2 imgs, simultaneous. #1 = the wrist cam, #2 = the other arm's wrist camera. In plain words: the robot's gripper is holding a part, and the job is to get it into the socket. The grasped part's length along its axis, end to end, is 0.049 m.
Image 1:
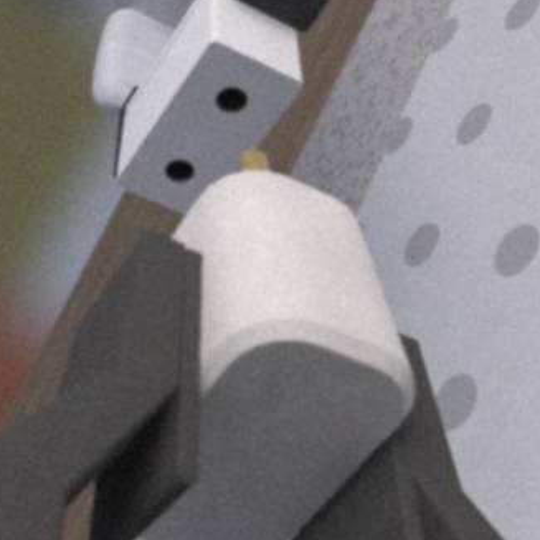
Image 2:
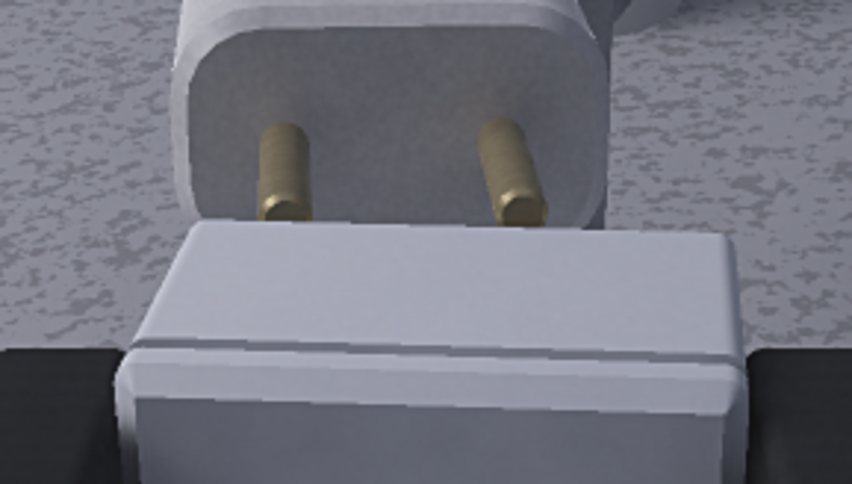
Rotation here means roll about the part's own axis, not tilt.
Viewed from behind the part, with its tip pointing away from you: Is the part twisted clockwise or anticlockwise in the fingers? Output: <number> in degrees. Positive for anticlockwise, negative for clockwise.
0
